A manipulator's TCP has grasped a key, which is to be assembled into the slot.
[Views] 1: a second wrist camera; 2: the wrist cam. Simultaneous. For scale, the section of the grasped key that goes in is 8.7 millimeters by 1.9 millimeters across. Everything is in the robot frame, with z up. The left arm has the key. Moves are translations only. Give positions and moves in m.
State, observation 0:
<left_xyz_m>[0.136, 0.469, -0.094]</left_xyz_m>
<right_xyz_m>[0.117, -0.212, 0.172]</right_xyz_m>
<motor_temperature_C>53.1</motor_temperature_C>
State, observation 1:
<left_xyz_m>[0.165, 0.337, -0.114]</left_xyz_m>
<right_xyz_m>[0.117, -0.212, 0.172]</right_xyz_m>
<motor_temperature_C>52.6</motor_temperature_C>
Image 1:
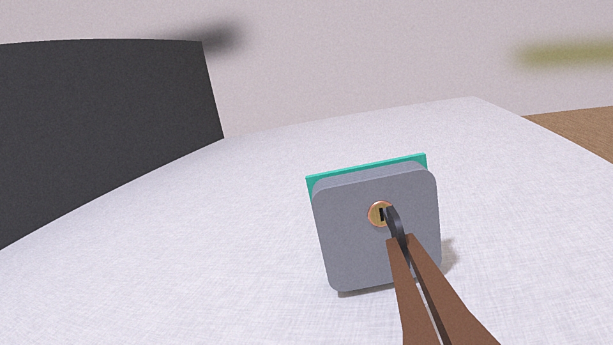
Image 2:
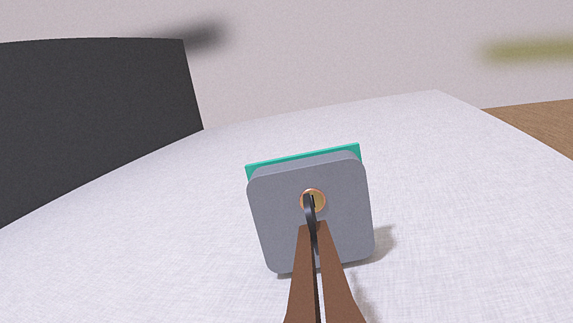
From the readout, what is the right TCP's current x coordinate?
0.117 m
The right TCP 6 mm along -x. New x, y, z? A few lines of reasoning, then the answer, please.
Now at [0.117, -0.212, 0.172]
Move by [-0.006, 0.000, 0.000]
x: 0.117 - 0.006 = 0.111
y: -0.212 + 0.000 = -0.212
z: 0.172 + 0.000 = 0.172
Answer: [0.111, -0.212, 0.172]
